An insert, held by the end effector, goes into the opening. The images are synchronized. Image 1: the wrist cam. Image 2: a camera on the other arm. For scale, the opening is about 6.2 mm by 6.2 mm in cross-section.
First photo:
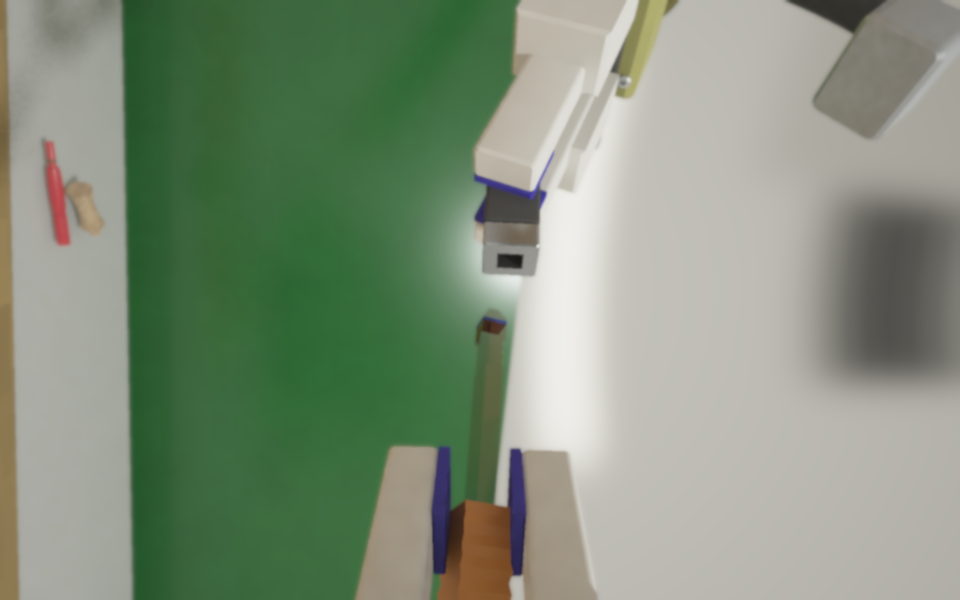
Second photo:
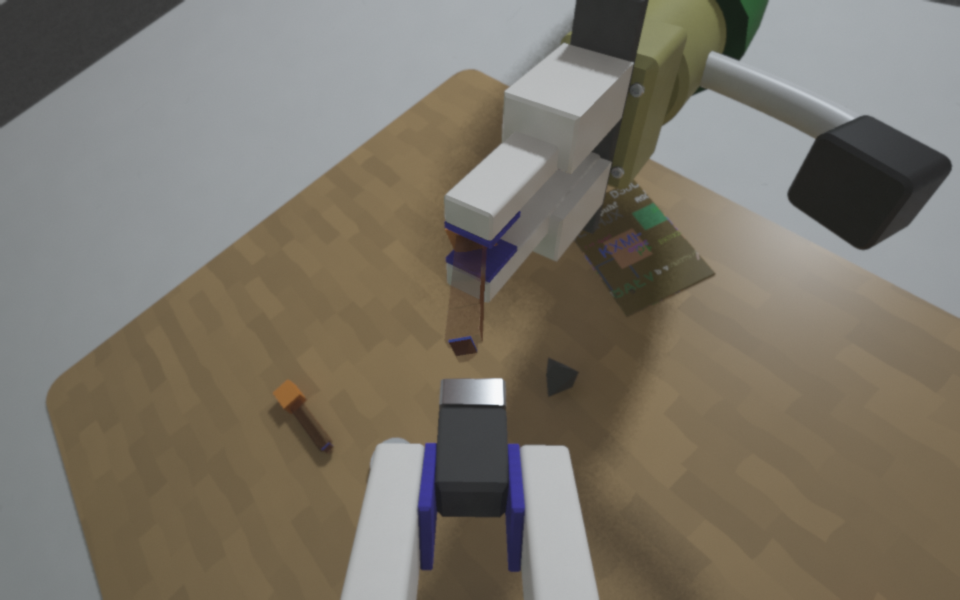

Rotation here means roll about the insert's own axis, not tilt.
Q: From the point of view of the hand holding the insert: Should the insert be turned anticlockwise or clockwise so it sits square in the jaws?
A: anticlockwise
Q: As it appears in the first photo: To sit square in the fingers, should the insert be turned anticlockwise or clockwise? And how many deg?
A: 18 deg anticlockwise
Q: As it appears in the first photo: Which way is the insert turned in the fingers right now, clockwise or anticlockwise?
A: clockwise
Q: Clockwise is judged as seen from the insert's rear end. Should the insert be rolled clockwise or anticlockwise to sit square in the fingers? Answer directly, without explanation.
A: anticlockwise
